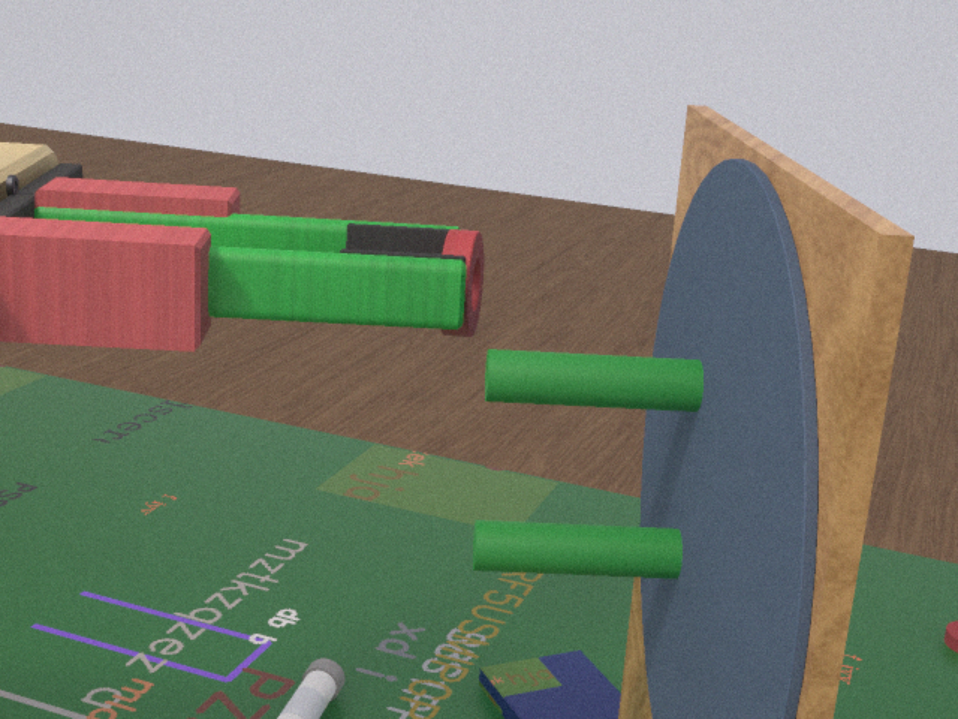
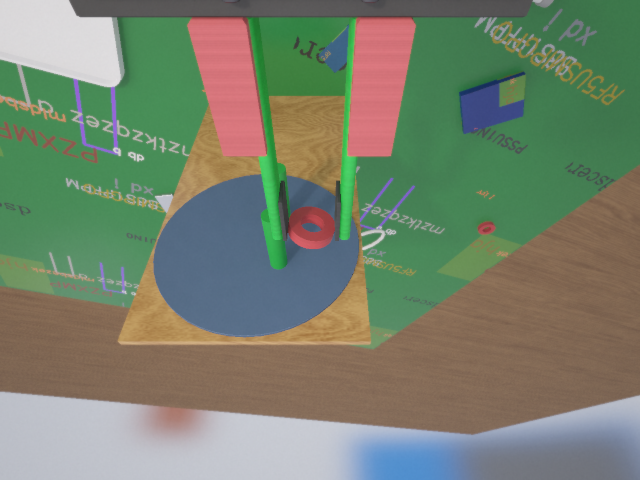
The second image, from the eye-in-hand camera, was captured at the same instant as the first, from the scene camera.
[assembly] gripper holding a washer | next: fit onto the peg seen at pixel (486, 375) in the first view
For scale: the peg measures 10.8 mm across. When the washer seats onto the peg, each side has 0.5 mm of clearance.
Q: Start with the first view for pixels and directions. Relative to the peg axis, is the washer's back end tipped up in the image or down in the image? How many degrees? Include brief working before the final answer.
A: Leading end at (476, 284)
10 mm back along its center line: (430, 281)
If it were straight, that would be at (430, 281)
The difference has a component of 1.1 px up in the image
At about 4.61 px/mm, that's 1.1 / 4.61 = 0.2 mm
Its back end leans asin(0.2 / 10) = 1° that way, so its leading end points down in the image
So: 1° up
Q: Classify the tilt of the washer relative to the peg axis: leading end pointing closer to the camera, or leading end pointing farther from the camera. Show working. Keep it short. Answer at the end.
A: If it were straight, the washer would be seen about 87° from end-on
It's seen about 98° from end-on
Its back end leans 98 - 87 = 11° farther from the camera, so its leading end points closer to the camera
So: closer
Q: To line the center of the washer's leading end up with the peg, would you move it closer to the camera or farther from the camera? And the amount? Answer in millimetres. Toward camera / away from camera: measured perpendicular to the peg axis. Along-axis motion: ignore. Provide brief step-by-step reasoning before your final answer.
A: The first view: leading end at (476, 284), peg at (486, 375)
The second view: leading end at (310, 231), peg at (270, 215)
Let g be the gap along the axis, d the offset away from the first view's camera, and s the offset downward in the first view
s ≈ -19.0 mm
In the first view it looks 3.3 mm out along the axis: 1.0 g + 0.06 d = 3.3
In the second view it looks 18.1 mm across the axis (right is positive): 1.0 d - 0.07 s = 18.1
Solving: g = 2.3 mm, d = 16.8 mm
So: 16.8 mm closer
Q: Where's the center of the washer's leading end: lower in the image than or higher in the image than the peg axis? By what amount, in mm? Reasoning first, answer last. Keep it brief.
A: Leading end at (476, 284), peg at (486, 375)
Gap along the axis ≈ 2.3 mm
Pushed straight on, it lands at (486, 284)
Its miss has a component of 90.1 px up in the image
Scale that way ≈ 4.74 px/mm
Offset = 90.1 / 4.74 = 19.0 mm
So: 19.0 mm higher
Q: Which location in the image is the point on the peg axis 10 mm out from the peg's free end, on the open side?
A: (438, 372)
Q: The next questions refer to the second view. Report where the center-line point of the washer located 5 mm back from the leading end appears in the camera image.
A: (312, 224)
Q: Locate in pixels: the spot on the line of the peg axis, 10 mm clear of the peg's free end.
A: (268, 201)
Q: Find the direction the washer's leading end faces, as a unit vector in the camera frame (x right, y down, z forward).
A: [-0.19, 0.63, 0.75]
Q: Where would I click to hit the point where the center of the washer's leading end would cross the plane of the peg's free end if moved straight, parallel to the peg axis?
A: (310, 234)
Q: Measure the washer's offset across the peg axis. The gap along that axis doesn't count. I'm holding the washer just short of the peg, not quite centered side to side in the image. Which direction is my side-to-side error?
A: Rightward.
